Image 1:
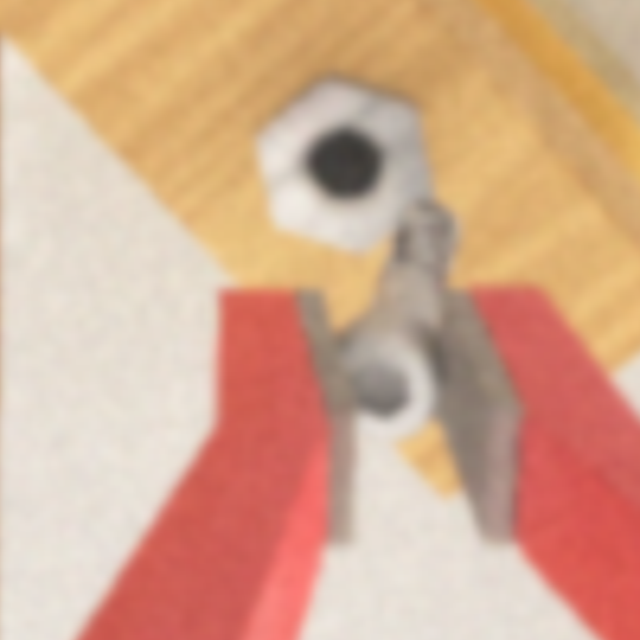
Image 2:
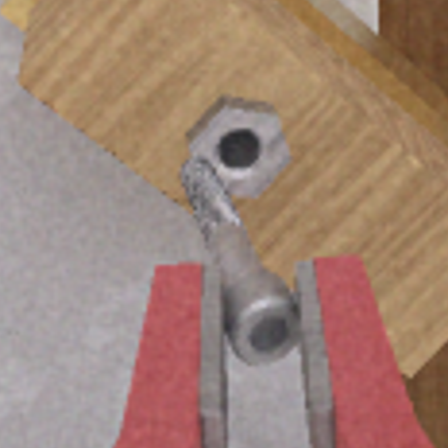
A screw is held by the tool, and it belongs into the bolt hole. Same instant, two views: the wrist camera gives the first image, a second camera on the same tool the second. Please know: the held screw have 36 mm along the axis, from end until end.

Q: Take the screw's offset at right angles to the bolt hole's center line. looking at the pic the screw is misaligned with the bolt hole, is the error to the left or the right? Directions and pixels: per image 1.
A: to the right
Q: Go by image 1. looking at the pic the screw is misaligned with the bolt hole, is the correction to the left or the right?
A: to the left
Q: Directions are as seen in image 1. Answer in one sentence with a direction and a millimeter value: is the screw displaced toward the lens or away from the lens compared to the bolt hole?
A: It is displaced 3.4 mm away from the lens.
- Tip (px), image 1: (429, 227)
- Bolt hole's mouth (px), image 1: (345, 168)
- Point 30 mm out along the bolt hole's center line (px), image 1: (343, 288)
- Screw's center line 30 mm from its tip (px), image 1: (389, 359)
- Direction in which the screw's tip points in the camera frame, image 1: [0.23, -0.28, 0.93]
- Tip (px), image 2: (197, 170)
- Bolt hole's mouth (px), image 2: (240, 153)
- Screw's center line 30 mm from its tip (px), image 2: (254, 301)
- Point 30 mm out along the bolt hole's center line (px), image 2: (273, 277)
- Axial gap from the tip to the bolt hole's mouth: 7.6 mm
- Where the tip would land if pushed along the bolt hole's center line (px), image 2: (192, 144)
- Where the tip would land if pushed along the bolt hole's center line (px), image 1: (427, 199)
